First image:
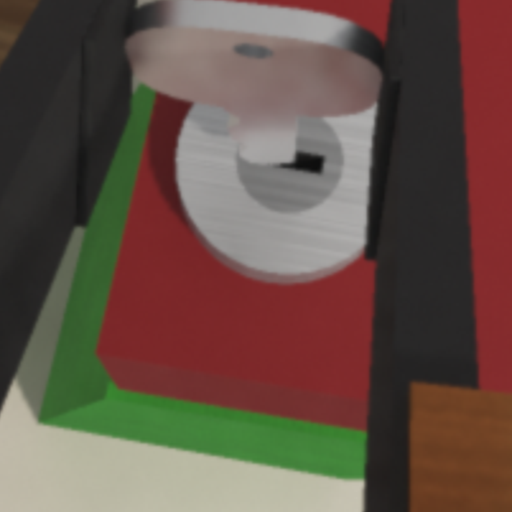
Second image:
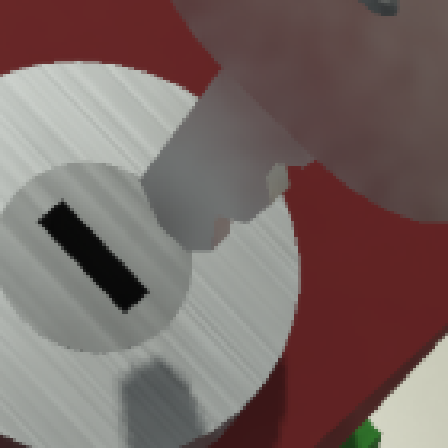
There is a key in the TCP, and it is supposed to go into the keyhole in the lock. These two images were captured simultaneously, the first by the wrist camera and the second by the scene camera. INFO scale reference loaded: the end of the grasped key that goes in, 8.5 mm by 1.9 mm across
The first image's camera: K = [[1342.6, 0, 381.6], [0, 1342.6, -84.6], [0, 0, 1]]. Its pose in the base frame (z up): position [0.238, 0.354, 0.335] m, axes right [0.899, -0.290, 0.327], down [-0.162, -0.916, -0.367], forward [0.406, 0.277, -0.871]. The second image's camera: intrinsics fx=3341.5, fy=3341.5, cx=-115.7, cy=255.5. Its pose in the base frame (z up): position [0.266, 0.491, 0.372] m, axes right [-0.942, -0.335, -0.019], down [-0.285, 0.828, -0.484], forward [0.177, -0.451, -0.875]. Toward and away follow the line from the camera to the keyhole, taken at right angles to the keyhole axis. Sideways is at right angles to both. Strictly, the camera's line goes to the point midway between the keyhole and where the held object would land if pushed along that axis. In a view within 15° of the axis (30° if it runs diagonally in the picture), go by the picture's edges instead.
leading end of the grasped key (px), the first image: (261, 156)
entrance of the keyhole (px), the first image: (290, 159)
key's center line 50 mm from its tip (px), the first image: (254, 21)
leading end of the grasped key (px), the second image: (181, 228)
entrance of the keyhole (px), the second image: (93, 256)
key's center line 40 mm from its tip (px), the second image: (357, 10)
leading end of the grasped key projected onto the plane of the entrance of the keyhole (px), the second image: (154, 270)
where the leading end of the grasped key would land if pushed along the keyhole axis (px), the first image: (259, 173)
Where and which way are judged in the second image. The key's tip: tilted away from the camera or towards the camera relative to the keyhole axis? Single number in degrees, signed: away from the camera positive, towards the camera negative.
0
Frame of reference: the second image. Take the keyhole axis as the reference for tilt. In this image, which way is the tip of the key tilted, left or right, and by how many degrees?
Left, 2 degrees
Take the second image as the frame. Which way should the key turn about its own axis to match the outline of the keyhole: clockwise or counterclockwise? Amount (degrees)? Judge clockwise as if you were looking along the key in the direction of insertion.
clockwise, 3°
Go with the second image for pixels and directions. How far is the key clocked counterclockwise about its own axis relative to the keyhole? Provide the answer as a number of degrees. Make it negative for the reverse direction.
3
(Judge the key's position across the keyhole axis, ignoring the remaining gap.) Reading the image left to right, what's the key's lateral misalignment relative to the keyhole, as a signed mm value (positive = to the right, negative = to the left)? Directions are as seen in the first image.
-4.0 mm
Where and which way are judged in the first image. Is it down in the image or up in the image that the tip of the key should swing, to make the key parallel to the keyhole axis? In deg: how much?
0°
